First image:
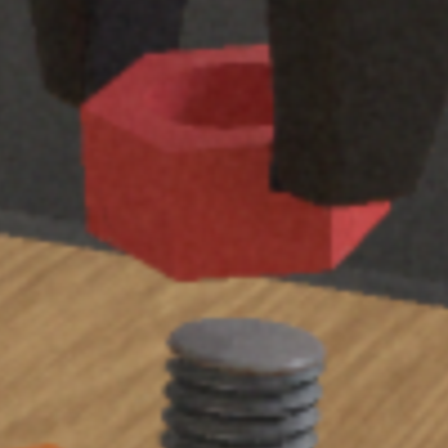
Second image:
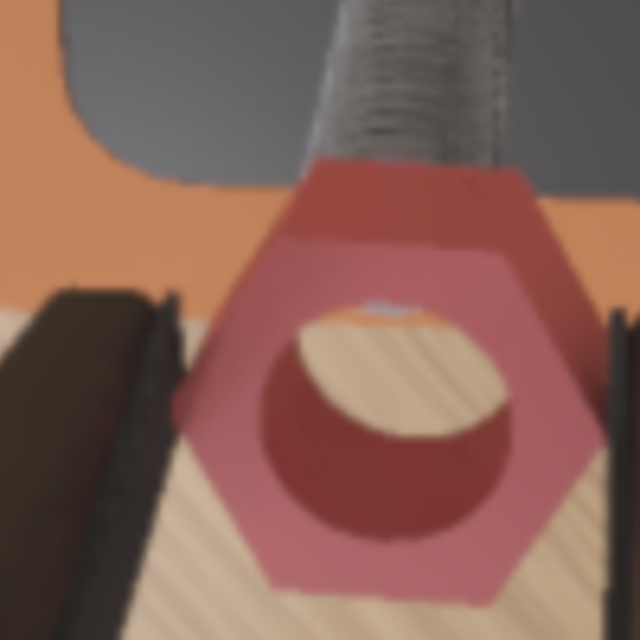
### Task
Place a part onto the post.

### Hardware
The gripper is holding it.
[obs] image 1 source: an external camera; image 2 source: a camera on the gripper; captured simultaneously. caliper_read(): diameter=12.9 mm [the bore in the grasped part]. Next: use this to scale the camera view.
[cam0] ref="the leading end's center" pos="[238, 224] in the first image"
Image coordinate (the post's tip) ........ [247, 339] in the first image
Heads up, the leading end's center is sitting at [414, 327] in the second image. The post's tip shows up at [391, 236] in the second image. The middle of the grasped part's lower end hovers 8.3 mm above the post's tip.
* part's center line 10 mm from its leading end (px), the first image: [234, 97]
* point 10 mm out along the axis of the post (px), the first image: [258, 209]
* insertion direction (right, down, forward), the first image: [-0.04, 0.95, 0.32]
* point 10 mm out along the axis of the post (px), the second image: [372, 347]
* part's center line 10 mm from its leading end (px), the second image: [385, 423]
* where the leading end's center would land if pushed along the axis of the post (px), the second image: [427, 236]
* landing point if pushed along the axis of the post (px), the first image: [229, 331]
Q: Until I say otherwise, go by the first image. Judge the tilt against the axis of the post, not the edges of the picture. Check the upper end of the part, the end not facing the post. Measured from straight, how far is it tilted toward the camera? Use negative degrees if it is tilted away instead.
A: 9°
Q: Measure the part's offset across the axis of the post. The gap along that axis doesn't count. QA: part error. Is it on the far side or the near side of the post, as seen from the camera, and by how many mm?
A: Far side, 1.6 mm
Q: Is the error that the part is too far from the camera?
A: Yes
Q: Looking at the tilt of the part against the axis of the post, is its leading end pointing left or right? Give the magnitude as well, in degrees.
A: right, 6°
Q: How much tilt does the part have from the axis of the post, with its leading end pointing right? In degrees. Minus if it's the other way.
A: 6
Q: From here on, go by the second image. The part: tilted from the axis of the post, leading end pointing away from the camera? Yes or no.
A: yes
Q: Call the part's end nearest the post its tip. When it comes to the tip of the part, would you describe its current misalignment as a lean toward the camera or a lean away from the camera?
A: Away
